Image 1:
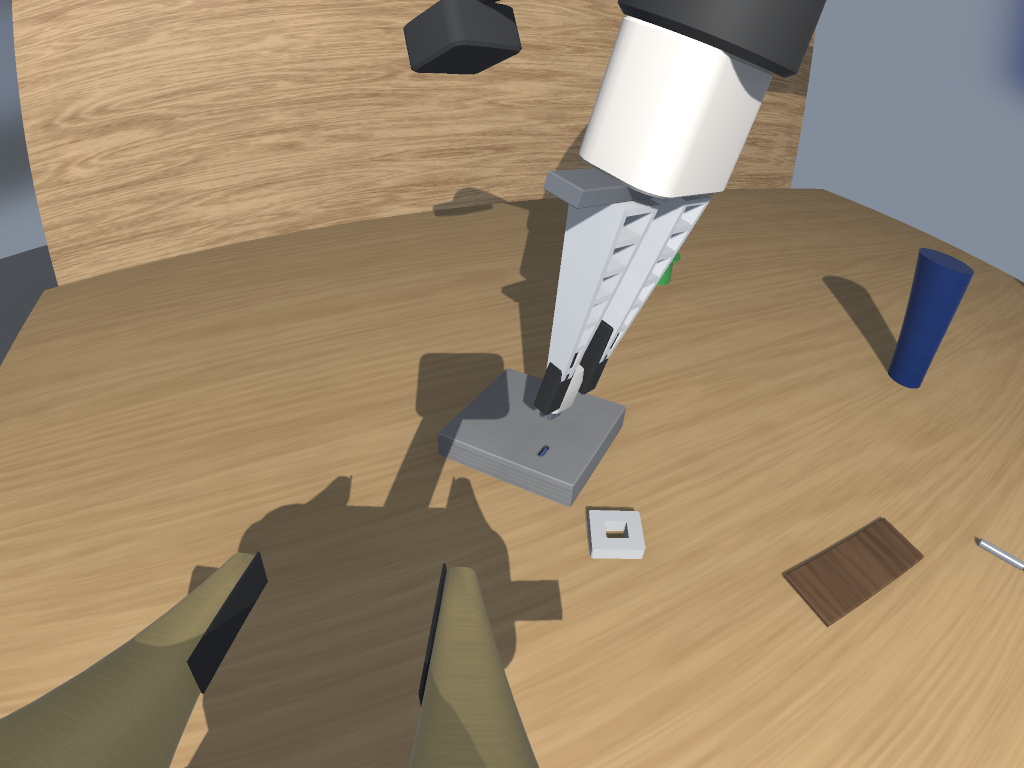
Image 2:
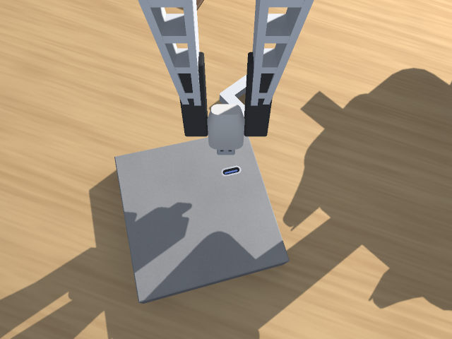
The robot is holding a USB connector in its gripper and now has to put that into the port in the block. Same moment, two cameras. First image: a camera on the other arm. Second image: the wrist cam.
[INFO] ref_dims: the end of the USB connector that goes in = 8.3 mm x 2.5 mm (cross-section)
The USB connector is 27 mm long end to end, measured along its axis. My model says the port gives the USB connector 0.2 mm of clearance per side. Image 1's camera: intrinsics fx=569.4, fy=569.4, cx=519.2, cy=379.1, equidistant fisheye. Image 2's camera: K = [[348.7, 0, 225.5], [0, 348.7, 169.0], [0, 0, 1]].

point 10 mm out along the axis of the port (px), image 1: (544, 434)

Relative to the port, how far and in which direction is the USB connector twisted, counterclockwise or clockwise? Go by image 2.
It's twisted 16° clockwise.

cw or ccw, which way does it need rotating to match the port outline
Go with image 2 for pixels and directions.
ccw

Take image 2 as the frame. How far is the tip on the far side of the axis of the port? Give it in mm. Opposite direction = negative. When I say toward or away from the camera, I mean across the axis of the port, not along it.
+0.3
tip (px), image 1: (553, 416)
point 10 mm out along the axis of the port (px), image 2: (232, 163)
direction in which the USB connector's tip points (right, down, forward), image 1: [-0.25, 0.74, 0.62]

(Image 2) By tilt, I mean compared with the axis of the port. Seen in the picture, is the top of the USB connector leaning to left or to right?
left

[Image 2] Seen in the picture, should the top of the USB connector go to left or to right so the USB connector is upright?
right
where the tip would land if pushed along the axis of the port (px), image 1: (550, 448)
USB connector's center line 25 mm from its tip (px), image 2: (226, 113)
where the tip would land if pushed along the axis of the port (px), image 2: (223, 169)
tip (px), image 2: (226, 153)

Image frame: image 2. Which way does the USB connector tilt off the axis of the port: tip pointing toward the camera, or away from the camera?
toward
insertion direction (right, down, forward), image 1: [-0.04, 0.84, 0.55]
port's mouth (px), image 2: (231, 171)
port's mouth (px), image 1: (543, 451)

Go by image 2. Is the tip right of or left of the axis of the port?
left

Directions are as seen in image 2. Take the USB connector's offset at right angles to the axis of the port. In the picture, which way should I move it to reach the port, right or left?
right

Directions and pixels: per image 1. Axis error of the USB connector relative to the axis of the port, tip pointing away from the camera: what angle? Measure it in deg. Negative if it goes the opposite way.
+5
